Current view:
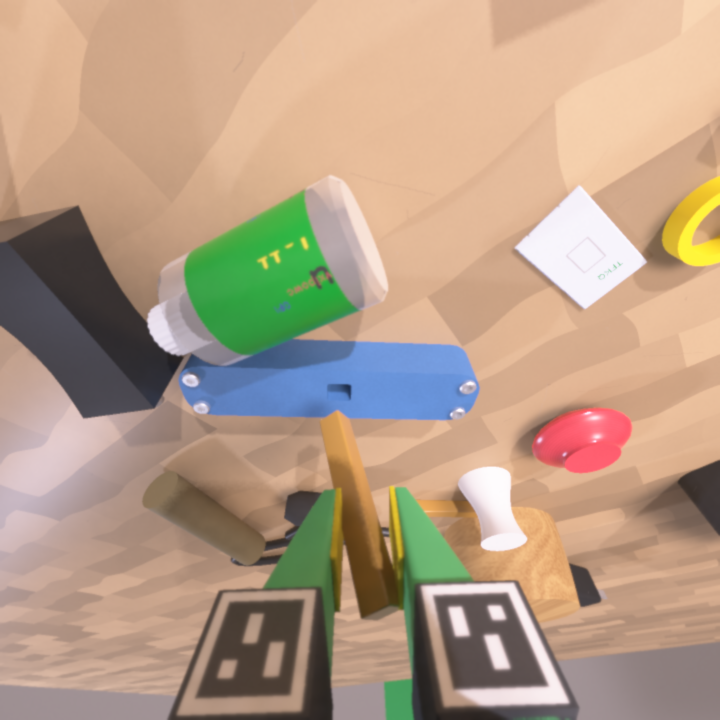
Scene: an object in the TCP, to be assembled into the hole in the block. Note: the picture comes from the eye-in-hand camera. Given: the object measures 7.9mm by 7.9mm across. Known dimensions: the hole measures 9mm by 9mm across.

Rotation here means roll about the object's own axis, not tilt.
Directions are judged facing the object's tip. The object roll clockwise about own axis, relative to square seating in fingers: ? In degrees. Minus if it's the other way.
31
